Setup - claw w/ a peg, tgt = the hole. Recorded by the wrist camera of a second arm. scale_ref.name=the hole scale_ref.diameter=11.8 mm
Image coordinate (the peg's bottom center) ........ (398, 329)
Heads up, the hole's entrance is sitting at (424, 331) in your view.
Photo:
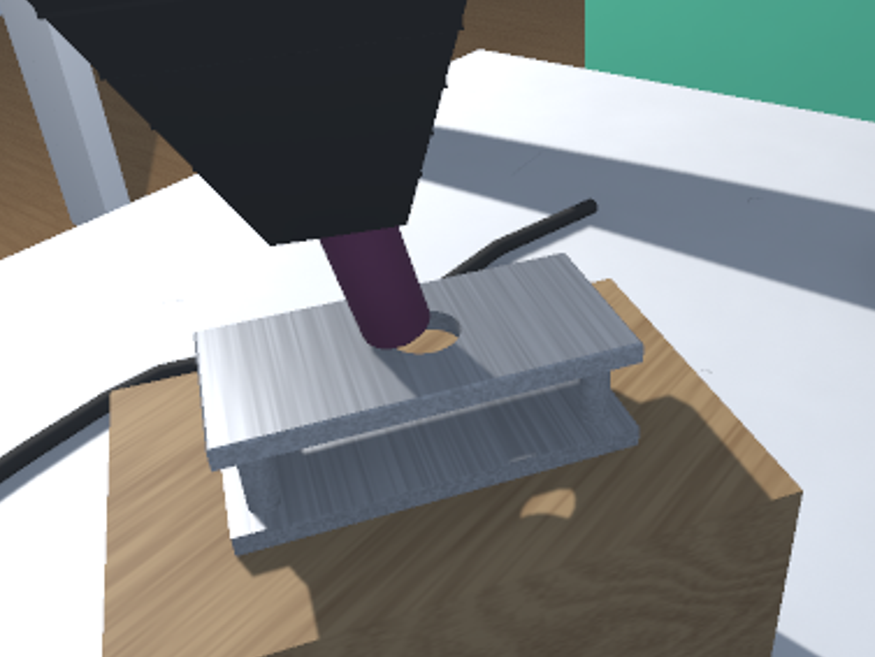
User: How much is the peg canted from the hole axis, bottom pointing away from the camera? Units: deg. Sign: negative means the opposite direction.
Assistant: 10
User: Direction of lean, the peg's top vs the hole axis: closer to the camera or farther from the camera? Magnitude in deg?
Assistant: 10 deg closer
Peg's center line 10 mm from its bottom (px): (380, 283)
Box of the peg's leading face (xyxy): [374, 311, 422, 348]
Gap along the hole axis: 1.2 mm
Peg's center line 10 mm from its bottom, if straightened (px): (391, 274)
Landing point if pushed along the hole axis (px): (399, 335)
